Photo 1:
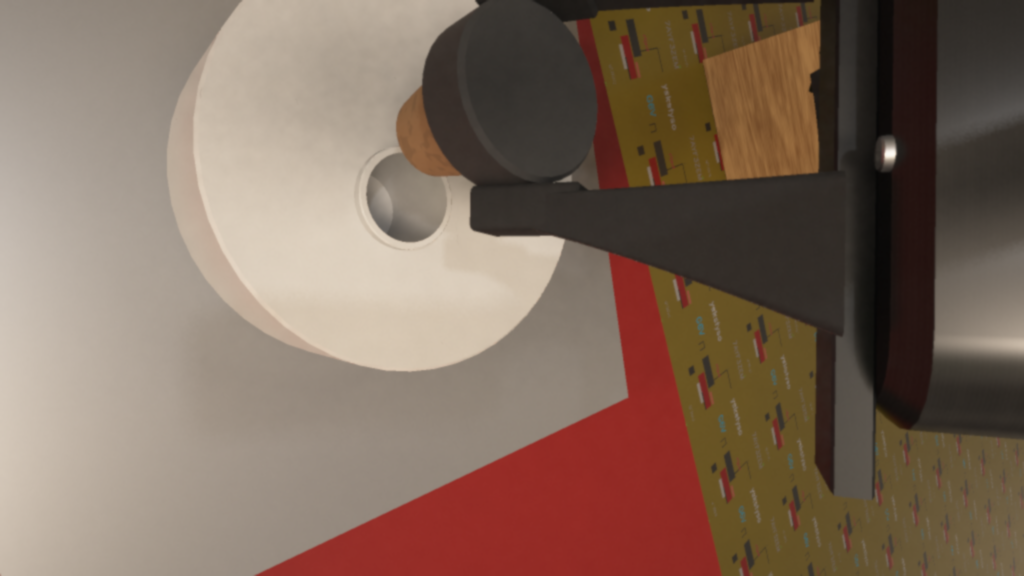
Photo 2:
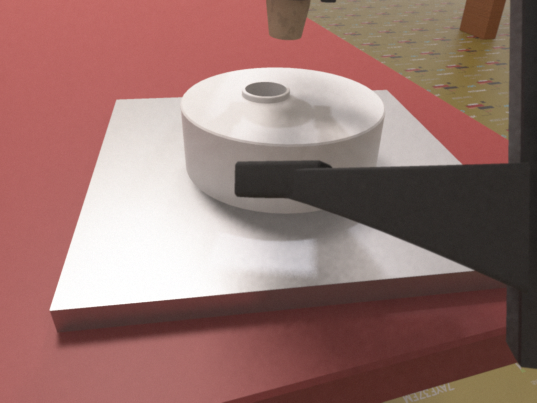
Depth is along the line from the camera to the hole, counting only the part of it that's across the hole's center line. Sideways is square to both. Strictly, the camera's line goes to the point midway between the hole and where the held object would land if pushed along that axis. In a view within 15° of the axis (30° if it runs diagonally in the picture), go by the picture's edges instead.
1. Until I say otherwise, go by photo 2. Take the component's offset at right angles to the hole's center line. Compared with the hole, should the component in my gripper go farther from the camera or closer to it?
It should go closer to the camera.
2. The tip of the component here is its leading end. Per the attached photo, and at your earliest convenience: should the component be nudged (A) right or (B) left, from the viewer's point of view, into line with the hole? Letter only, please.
B
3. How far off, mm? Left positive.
-11 mm
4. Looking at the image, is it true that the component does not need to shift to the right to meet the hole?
Yes
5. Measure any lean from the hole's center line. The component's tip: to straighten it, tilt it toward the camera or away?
Toward, by 2°.
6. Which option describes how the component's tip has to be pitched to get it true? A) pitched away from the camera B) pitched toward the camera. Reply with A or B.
B
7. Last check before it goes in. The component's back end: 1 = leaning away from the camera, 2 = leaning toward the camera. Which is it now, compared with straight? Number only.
2
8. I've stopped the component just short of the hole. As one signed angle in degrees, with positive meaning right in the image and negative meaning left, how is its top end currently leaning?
3°
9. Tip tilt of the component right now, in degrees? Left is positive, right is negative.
+3°
